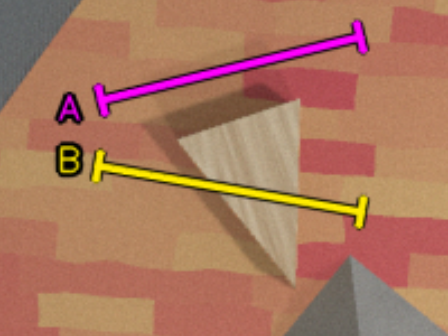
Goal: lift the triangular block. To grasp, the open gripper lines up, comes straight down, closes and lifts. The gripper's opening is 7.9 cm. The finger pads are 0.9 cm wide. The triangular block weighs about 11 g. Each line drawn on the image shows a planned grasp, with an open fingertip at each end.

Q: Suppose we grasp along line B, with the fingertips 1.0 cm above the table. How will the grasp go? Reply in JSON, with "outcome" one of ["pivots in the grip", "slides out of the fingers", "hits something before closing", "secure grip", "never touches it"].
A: {"outcome": "secure grip"}
